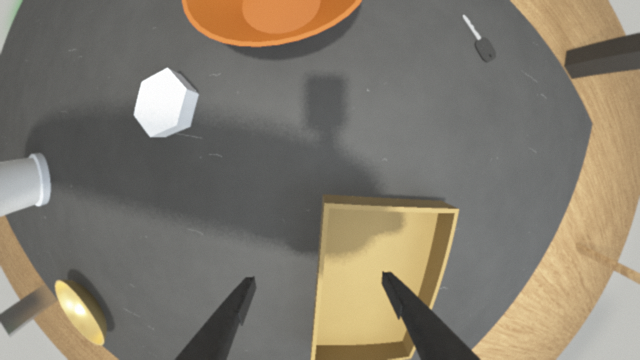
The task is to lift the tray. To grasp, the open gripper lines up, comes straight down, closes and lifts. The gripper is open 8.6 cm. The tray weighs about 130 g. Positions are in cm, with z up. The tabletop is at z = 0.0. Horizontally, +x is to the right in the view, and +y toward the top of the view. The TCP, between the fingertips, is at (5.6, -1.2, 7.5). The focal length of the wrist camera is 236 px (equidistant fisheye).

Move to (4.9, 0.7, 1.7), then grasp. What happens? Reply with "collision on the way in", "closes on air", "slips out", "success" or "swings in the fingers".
success
